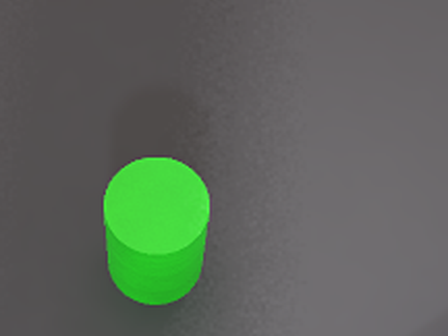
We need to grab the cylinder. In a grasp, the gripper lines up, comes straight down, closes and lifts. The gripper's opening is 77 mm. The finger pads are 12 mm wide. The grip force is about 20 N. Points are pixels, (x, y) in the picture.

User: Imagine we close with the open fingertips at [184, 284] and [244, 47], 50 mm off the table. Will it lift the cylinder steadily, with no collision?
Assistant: No
